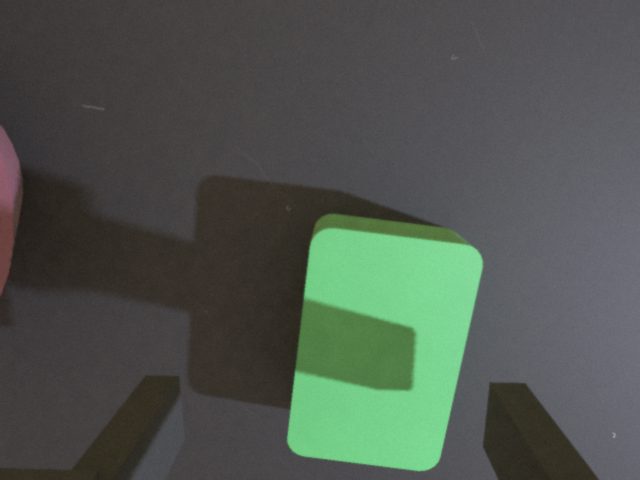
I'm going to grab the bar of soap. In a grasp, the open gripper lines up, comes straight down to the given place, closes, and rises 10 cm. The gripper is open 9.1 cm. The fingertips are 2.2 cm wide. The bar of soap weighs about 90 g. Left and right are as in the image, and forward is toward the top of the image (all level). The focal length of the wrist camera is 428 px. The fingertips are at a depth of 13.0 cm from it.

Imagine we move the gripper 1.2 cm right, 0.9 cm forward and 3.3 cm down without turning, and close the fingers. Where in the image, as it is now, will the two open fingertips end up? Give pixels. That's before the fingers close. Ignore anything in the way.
(243, 330) and (489, 334)

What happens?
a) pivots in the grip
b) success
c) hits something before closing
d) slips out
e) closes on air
b

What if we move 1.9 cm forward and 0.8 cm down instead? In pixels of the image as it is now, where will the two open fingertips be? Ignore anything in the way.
(187, 336) and (481, 341)

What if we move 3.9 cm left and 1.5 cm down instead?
(87, 376) and (353, 381)

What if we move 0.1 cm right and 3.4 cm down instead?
(216, 350) and (455, 354)
